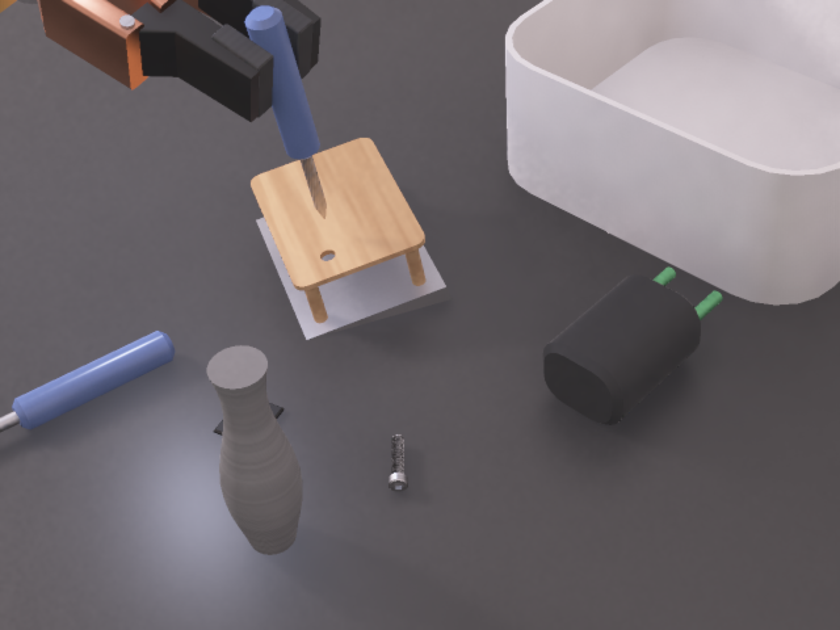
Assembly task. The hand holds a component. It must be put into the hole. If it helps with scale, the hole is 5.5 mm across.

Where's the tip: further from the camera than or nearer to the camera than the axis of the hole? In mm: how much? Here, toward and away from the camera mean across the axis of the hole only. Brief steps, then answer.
Tip at [324, 218], hole at [327, 255]
Gap along the axis ≈ 6.9 mm
Pushed straight in, it lands at [329, 233]
Its miss has a component of 20.9 px further from the camera
Scale that way ≈ 1.9 px/mm
Offset = 20.9 / 1.9 = 11.0 mm
=> 11.0 mm further
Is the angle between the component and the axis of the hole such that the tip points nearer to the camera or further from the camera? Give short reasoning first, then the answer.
If it were straight, the component would be seen about 50° from end-on
It's seen about 48° from end-on
Its rear end leans 50 - 48 = 2° nearer to the camera, so its tip points further from the camera
=> further
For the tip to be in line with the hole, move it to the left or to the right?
left
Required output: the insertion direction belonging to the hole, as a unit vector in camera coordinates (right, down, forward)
[0.17, 0.69, 0.70]
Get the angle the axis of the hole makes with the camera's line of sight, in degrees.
49
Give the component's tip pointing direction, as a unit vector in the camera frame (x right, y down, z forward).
[0.16, 0.66, 0.73]
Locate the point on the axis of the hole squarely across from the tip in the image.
[323, 240]
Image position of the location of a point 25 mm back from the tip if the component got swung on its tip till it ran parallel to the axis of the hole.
[307, 163]
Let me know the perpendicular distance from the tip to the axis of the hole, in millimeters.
11.4
